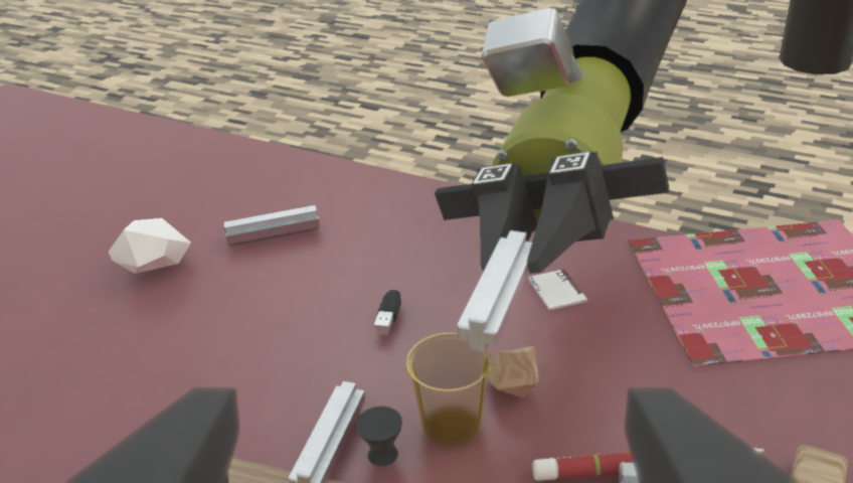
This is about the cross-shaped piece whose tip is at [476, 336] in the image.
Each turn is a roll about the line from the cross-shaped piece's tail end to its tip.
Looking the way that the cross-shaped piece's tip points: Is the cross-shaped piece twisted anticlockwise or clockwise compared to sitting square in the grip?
anticlockwise

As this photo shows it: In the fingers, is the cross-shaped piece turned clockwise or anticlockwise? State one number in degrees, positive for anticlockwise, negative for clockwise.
-17

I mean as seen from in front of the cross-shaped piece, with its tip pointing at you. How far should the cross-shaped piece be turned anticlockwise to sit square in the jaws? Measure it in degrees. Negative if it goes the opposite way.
17

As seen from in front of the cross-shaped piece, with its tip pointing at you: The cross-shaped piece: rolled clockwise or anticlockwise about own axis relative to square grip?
clockwise
